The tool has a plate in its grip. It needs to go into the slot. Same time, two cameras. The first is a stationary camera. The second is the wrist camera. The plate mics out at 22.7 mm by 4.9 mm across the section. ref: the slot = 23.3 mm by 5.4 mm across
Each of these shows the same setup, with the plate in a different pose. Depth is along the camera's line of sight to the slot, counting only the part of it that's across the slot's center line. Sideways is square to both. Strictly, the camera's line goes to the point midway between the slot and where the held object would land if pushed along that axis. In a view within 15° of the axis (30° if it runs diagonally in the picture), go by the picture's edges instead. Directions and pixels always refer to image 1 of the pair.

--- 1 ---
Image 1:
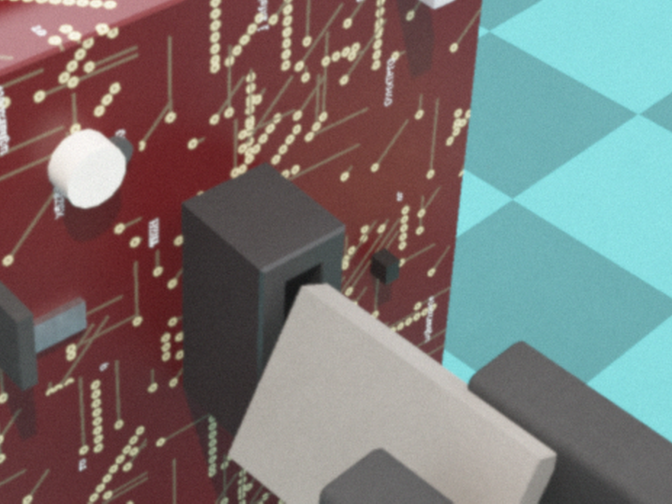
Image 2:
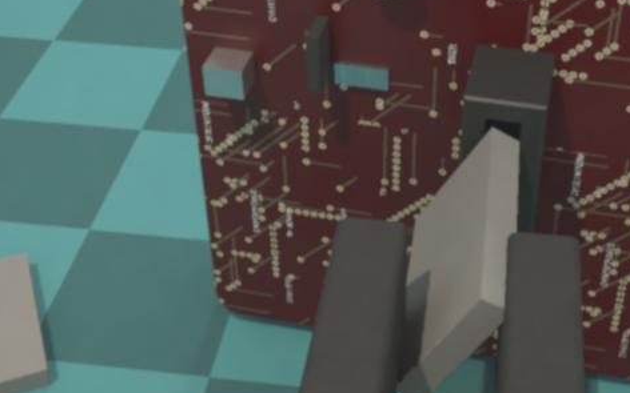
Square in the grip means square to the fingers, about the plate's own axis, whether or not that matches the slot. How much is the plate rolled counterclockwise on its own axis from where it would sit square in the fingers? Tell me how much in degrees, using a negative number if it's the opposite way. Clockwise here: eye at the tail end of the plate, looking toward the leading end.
-29
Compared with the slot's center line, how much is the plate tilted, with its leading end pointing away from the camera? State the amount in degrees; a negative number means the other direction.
-3
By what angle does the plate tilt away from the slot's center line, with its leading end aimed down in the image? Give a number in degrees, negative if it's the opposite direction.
4
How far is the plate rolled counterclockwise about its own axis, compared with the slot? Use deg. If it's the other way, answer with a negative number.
-29
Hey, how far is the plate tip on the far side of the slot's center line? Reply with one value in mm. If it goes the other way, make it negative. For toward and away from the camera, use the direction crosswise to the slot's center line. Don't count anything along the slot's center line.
-3.0
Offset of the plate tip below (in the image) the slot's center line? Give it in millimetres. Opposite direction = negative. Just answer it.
3.9
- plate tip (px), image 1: [276, 369]
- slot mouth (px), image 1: [300, 346]
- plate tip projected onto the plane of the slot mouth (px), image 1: [268, 362]
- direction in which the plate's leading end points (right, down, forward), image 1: [-0.71, -0.44, 0.55]

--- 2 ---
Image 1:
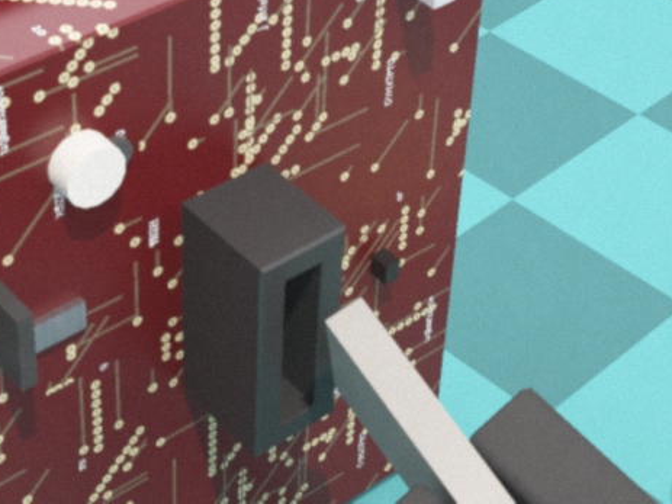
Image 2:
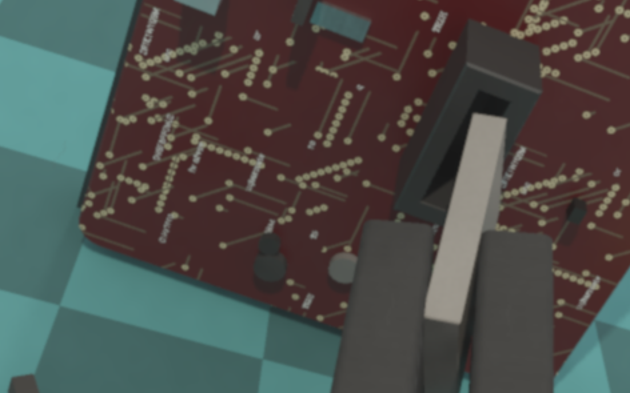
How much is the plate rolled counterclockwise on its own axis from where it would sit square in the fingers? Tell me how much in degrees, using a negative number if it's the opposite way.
1
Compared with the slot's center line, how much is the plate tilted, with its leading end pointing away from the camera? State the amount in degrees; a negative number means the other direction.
-14
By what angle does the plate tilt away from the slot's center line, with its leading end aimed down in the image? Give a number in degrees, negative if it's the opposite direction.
-12
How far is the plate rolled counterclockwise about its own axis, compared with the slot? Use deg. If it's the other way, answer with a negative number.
20
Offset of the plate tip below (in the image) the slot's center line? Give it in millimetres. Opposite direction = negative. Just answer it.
-3.8
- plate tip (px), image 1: [346, 342]
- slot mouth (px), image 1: [300, 346]
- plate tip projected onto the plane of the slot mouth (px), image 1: [319, 319]
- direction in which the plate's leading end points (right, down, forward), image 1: [-0.56, -0.71, 0.42]

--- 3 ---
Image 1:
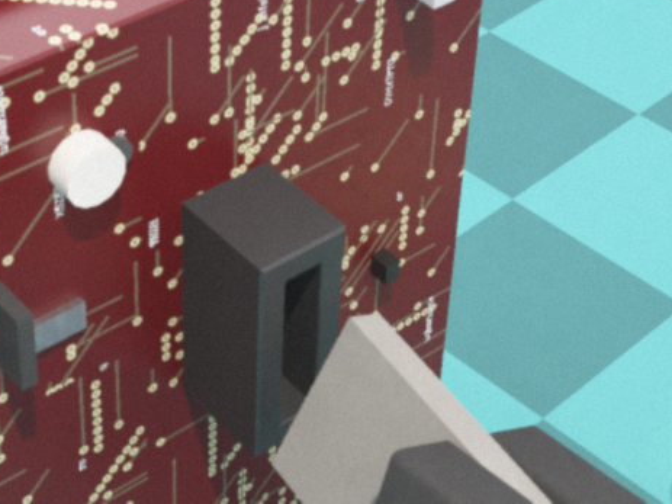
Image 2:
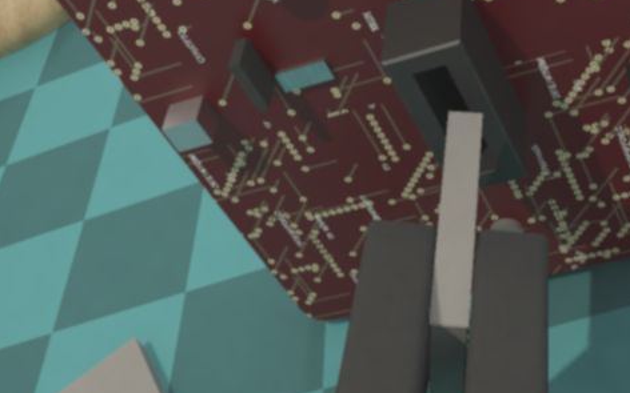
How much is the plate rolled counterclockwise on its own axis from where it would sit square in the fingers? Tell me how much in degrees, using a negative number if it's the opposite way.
0
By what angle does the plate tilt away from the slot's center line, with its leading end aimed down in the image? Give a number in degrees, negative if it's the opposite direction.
-7
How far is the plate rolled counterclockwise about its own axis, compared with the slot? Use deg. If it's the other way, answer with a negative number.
-23
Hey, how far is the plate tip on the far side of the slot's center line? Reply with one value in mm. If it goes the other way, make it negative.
2.7
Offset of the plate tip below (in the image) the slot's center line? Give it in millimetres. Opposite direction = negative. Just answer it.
2.0
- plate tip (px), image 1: [323, 388]
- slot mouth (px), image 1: [300, 346]
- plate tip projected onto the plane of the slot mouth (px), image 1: [298, 366]
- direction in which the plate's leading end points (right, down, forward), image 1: [-0.57, -0.57, 0.60]

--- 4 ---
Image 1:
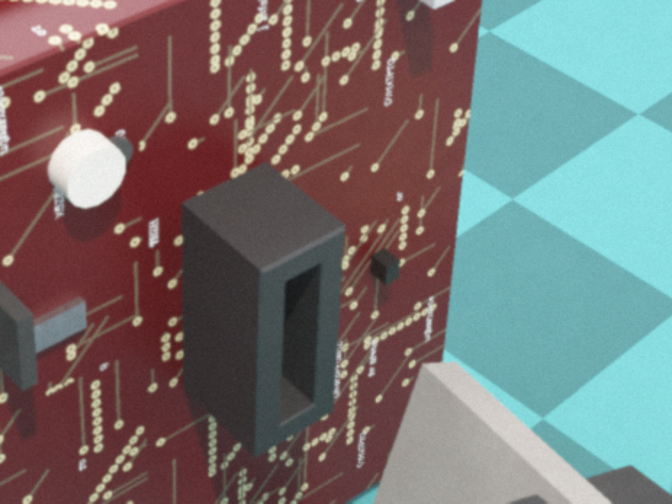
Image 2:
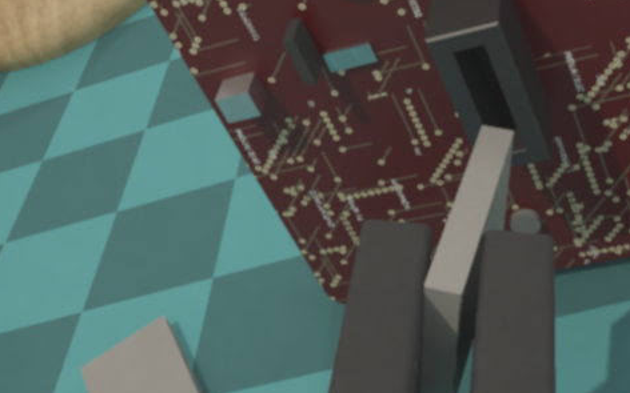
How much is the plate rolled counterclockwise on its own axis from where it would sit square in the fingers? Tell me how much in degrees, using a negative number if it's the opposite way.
0
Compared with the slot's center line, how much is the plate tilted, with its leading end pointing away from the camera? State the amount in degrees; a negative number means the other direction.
10
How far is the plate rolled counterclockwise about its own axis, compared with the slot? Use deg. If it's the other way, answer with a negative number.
-22
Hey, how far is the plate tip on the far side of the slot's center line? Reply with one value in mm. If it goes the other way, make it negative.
2.1
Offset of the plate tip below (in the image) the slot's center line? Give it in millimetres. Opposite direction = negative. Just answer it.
0.7
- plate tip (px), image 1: [407, 448]
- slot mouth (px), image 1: [300, 346]
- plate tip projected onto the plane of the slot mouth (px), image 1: [303, 356]
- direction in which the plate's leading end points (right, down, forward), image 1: [-0.53, -0.42, 0.74]

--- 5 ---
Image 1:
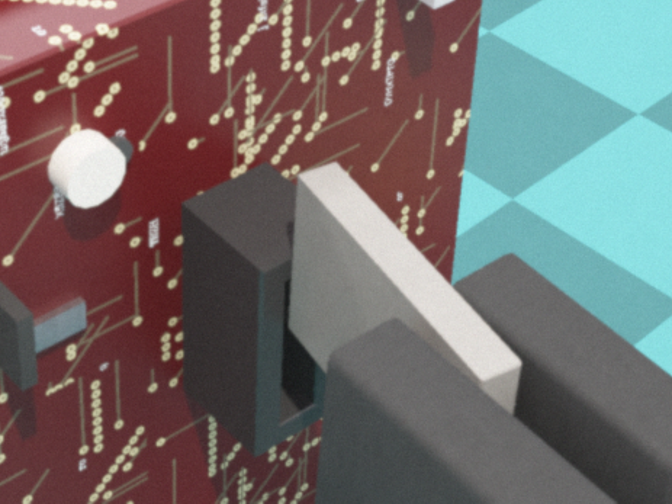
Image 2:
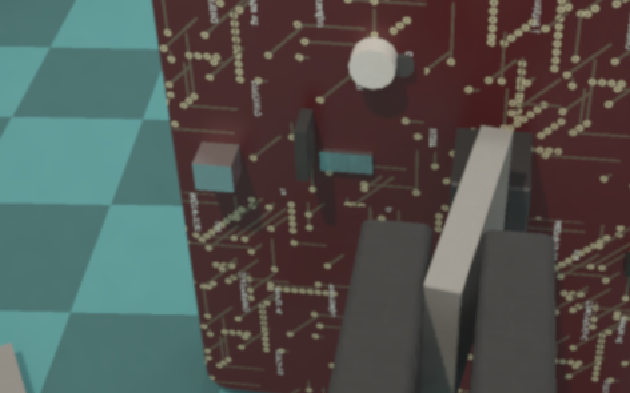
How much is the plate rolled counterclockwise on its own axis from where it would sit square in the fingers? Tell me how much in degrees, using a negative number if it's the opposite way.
0
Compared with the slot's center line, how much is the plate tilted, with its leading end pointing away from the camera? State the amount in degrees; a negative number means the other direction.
5
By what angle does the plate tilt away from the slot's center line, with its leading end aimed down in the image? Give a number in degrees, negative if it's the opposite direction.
-8
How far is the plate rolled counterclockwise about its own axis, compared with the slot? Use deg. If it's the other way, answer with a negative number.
-1
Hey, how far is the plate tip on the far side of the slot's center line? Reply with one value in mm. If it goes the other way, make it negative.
-12.9
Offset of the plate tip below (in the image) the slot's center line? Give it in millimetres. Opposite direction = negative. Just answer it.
-9.5
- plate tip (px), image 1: [310, 245]
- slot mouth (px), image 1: [300, 346]
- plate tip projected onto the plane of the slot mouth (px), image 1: [307, 243]
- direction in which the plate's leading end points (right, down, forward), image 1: [-0.51, -0.52, 0.69]
